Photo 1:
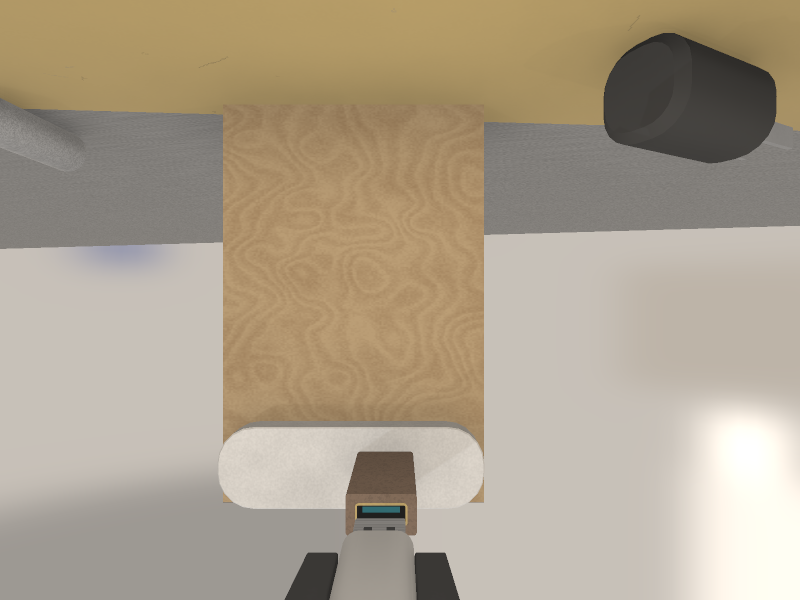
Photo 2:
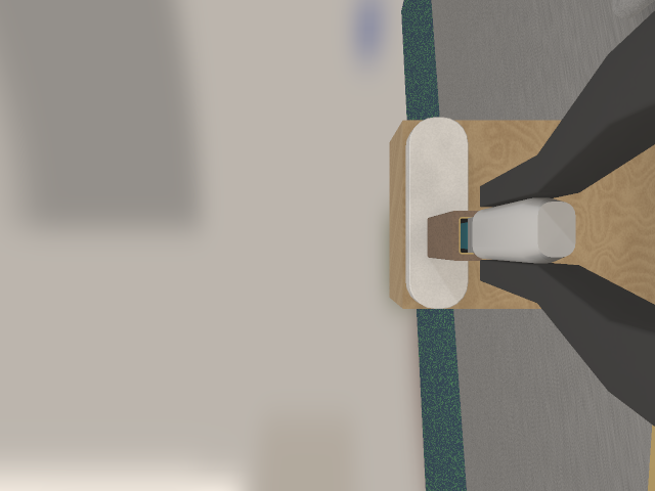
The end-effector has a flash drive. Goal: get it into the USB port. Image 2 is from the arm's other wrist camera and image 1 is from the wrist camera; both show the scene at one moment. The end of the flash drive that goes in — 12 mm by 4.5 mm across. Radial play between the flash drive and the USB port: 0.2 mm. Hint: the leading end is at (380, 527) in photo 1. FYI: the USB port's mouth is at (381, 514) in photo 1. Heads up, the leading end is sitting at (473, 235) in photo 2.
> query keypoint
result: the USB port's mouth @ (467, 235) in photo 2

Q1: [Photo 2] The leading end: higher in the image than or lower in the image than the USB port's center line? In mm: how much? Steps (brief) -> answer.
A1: Leading end at (473, 235), USB port at (467, 235)
Gap along the axis ≈ 6.5 mm
Pushed straight in, it lands at (466, 235)
Its miss has a component of 0.1 px down in the image
Scale that way ≈ 2.77 px/mm
Offset = 0.1 / 2.77 = 0.0 mm
Answer: 0.0 mm

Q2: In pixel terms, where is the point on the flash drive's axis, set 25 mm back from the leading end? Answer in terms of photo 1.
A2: (374, 589)

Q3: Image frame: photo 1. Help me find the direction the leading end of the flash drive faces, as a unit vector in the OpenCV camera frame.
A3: [0.00, 0.00, 1.00]

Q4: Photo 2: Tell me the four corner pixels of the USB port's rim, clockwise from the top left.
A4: (460, 218), (473, 218), (473, 252), (460, 252)

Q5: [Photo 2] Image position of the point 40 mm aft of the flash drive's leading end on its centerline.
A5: (538, 230)

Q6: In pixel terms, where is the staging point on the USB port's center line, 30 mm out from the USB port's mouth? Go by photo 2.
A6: (506, 232)

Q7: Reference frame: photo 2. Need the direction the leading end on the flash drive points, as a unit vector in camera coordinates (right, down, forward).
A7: [0.00, 0.00, 1.00]

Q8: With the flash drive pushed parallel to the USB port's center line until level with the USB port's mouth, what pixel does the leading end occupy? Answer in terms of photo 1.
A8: (381, 515)
